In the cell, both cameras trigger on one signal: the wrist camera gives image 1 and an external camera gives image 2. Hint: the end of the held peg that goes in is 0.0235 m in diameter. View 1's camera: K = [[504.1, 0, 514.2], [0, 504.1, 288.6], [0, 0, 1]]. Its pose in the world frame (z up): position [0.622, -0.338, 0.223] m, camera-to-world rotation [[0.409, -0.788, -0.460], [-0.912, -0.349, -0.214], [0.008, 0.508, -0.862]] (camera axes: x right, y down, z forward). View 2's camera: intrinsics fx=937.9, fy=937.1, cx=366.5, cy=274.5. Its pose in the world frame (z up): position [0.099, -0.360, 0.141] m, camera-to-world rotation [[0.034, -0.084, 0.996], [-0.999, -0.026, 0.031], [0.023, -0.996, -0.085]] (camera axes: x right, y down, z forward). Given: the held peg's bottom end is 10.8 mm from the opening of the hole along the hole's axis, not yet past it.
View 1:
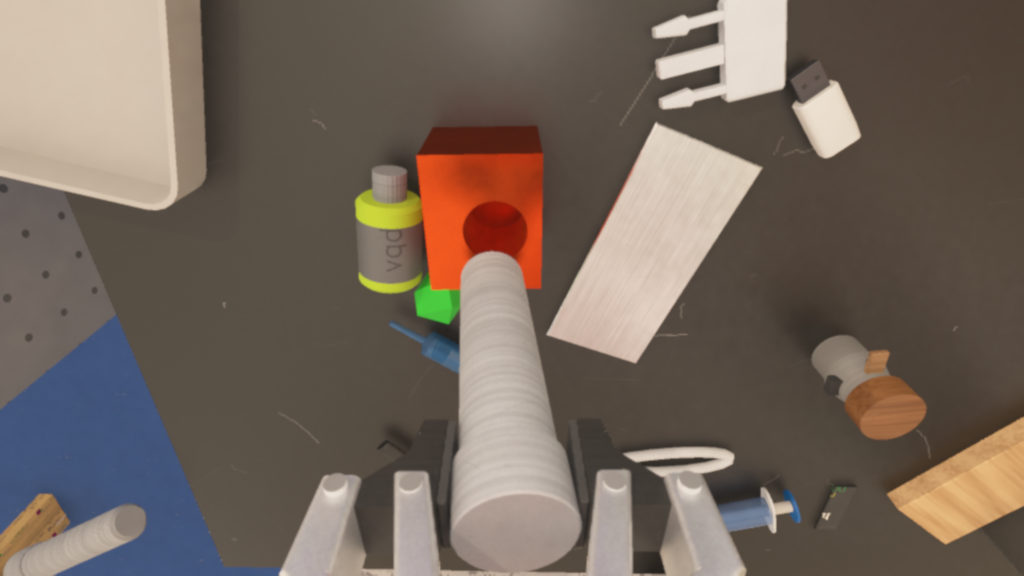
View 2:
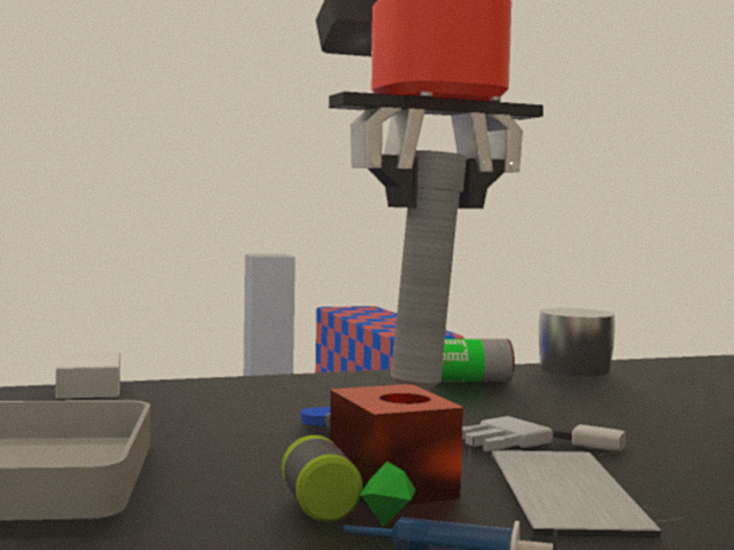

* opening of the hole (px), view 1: (495, 232)
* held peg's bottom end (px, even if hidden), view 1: (491, 277)
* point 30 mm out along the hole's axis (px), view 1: (492, 268)
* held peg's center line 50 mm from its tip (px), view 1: (499, 358)
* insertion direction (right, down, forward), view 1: [-0.01, -0.51, 0.86]
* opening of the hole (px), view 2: (405, 398)
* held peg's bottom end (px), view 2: (415, 382)
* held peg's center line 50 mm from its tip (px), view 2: (425, 276)
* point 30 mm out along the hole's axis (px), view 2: (406, 337)
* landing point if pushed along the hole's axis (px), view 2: (414, 404)
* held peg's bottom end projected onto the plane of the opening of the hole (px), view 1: (492, 263)
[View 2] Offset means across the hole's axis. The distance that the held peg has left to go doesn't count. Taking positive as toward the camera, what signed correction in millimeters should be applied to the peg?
-13 mm
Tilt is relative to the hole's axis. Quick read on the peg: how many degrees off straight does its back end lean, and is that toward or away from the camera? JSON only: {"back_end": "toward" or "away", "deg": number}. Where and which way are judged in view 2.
{"back_end": "away", "deg": 2}
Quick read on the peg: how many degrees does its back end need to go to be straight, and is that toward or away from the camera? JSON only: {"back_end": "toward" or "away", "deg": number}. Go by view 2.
{"back_end": "toward", "deg": 2}
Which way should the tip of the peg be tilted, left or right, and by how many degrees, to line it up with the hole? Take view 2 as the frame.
Right, 4 degrees
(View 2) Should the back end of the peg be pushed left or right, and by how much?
Left, 4°
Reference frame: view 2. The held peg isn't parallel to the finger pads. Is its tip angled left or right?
left
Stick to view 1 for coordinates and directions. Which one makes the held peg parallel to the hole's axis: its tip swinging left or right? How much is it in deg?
right, 4°
